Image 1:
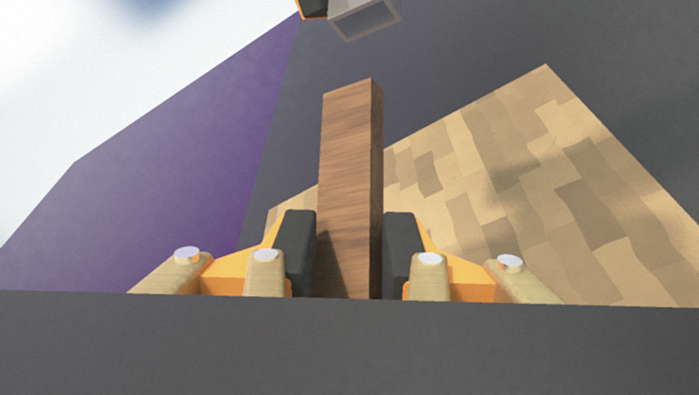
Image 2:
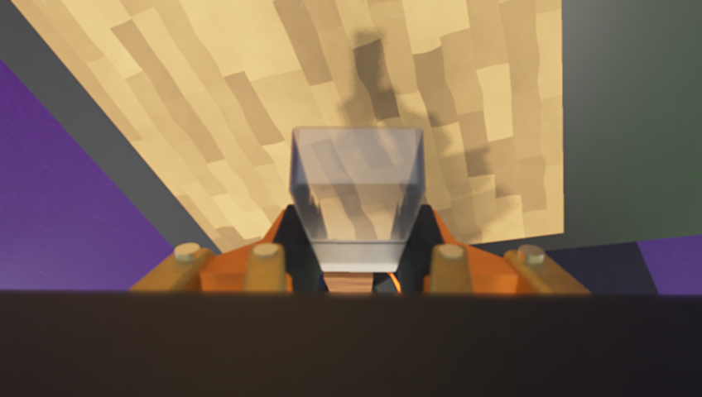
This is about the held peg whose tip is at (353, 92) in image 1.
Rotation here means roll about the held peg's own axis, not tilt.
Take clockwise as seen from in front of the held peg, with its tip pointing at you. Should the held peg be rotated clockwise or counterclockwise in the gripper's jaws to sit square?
counterclockwise
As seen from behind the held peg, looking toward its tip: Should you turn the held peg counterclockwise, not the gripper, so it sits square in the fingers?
no
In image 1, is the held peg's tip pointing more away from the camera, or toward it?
away
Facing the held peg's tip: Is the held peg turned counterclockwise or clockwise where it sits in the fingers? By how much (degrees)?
clockwise, 32°
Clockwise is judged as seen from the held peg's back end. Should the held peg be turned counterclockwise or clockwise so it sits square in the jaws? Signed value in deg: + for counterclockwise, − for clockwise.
-32
